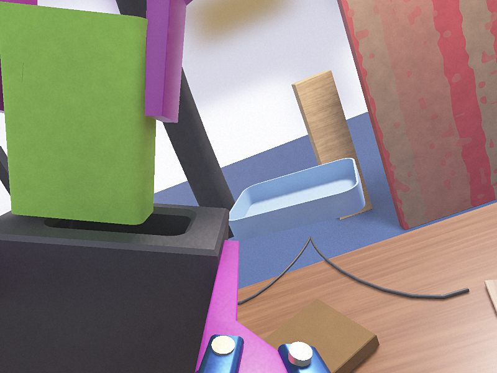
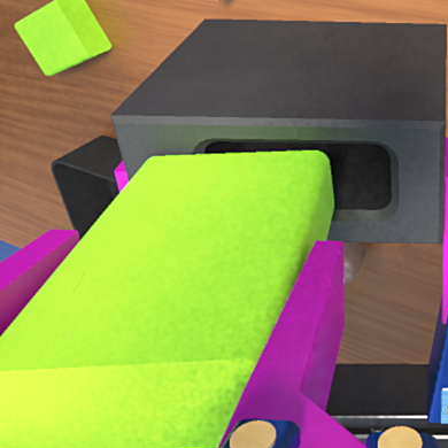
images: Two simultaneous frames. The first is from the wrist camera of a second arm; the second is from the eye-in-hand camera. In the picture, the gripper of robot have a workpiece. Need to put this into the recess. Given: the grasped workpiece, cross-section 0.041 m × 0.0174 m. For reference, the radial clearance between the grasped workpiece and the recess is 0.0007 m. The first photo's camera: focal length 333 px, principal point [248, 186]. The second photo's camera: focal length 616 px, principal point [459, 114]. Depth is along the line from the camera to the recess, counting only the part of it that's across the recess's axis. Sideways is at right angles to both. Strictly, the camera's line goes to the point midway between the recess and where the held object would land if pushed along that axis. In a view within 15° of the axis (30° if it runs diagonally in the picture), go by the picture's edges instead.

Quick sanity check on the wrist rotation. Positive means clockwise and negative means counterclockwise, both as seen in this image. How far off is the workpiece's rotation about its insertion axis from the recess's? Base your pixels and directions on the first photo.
-2°

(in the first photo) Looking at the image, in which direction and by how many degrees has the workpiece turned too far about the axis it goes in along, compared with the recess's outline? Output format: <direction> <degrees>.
counterclockwise 2

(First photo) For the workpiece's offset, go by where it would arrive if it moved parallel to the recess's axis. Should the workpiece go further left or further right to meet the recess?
right

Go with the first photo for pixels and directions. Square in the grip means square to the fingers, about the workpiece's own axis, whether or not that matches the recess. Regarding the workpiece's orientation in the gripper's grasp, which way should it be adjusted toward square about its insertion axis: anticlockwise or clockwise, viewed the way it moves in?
Clockwise

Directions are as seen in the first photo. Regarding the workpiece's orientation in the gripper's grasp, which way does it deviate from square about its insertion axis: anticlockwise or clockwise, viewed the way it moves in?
Anticlockwise

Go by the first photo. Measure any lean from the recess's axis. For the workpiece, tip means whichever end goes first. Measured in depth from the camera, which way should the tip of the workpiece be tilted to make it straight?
Away from the camera

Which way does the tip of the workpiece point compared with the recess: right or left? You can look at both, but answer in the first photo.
Left

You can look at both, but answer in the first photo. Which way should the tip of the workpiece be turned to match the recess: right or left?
Right
